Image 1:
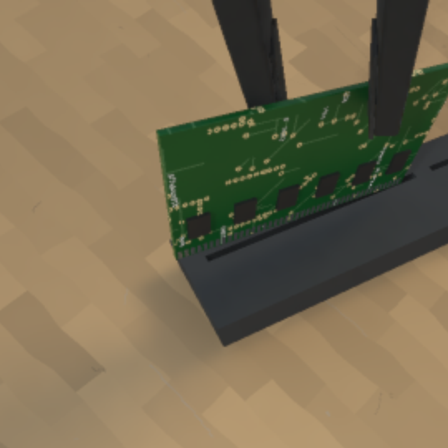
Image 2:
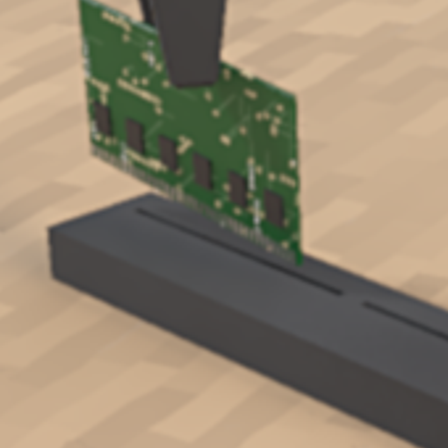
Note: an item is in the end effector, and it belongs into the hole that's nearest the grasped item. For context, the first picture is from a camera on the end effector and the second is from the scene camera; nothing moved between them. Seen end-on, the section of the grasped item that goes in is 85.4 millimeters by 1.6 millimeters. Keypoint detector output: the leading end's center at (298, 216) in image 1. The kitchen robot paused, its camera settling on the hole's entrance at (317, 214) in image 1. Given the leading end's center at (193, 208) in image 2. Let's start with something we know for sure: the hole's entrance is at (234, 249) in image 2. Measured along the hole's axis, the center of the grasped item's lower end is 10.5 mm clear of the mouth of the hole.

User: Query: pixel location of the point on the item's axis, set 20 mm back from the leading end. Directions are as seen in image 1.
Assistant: (309, 175)

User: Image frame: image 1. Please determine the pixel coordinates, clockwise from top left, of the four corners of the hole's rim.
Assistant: (208, 254), (410, 173), (413, 178), (211, 260)

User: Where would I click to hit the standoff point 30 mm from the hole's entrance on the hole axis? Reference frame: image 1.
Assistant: (324, 150)

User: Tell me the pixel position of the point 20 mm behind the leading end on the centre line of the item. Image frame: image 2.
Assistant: (188, 142)

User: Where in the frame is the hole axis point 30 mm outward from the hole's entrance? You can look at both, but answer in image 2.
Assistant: (228, 145)

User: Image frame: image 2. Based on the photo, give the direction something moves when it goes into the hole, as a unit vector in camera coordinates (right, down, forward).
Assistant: [0.02, 0.91, 0.42]

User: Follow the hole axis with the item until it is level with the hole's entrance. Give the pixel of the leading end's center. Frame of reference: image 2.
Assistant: (195, 244)

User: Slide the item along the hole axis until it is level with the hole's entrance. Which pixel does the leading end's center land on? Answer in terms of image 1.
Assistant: (297, 235)

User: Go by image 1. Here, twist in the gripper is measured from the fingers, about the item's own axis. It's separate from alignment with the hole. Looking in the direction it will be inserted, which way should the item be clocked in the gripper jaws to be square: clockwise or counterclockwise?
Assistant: Clockwise

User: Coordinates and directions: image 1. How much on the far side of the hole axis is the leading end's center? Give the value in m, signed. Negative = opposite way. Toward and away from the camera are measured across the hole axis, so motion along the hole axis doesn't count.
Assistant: -0.0098

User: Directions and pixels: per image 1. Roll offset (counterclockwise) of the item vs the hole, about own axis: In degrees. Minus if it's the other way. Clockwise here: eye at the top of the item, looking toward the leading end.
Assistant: 1

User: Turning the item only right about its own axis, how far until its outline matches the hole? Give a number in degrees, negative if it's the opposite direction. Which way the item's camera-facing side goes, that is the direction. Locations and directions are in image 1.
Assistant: -1

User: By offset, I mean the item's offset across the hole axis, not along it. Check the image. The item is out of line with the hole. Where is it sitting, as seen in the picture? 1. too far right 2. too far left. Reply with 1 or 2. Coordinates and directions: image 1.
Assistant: 2

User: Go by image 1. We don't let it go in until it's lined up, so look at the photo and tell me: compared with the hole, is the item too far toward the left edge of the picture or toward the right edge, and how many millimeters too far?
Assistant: Toward the left edge, 6.6 mm

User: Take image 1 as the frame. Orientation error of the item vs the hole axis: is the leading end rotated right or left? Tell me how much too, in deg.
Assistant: 8° left

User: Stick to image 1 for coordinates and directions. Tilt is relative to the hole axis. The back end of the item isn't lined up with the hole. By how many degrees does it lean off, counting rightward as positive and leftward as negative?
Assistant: +8°

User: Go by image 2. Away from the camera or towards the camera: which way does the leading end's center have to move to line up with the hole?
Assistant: towards

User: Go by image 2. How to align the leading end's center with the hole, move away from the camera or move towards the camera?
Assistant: towards
